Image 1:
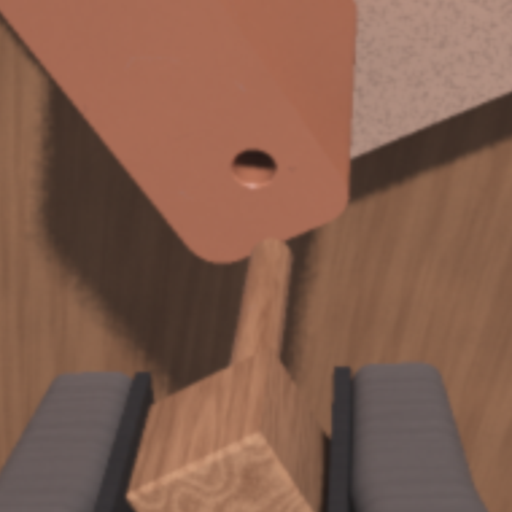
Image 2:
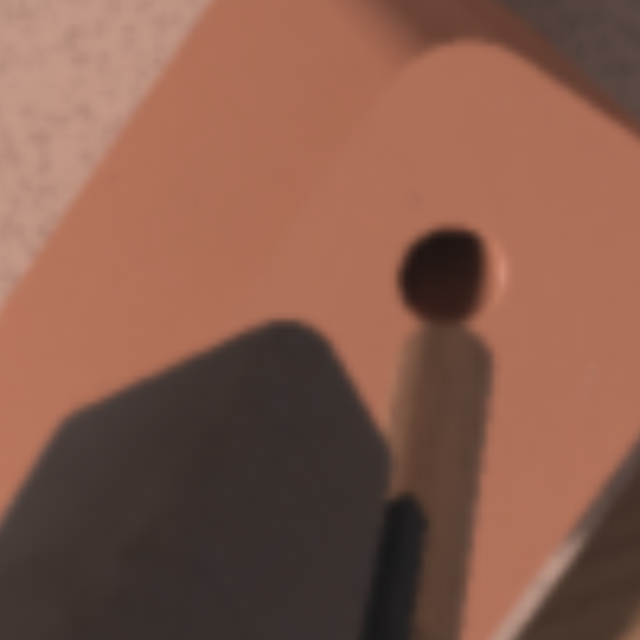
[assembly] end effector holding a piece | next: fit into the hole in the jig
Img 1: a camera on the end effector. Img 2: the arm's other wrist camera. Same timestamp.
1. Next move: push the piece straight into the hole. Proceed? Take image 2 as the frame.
Not yet. Swing the piece's back end 15° to the right and 6° toward the top of the picture, pivoting on its tip. Move the piece 5.3 mm to the right and 2.3 mm toward the bottom of the picture. Then slide it straight in.
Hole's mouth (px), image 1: [254, 168]
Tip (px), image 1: [271, 258]
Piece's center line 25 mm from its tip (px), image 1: [257, 349]
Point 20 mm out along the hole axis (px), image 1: [241, 259]
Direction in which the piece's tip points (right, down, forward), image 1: [0.01, -0.54, 0.84]
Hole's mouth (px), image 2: [451, 276]
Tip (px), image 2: [444, 367]
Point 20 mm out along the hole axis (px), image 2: [525, 376]
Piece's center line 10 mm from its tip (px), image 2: [432, 447]
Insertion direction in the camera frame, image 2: [-0.25, -0.44, 0.86]
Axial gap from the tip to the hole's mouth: 24.5 mm
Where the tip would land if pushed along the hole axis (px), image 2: [363, 246]
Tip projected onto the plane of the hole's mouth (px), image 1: [283, 145]
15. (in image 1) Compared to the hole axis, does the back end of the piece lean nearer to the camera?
Yes
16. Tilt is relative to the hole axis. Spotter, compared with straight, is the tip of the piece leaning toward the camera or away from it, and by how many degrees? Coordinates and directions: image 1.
Away from the camera, 16°
